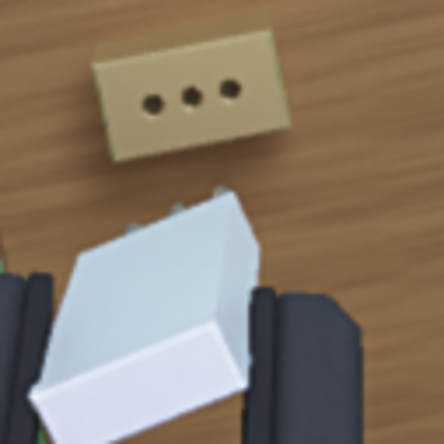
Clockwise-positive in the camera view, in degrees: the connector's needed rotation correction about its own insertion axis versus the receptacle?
13°
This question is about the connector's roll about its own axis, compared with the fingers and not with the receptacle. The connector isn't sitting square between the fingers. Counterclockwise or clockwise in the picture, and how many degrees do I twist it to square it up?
Clockwise, 29°
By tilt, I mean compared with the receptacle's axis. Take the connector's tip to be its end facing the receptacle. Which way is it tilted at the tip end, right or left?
right
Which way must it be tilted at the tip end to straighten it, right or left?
left
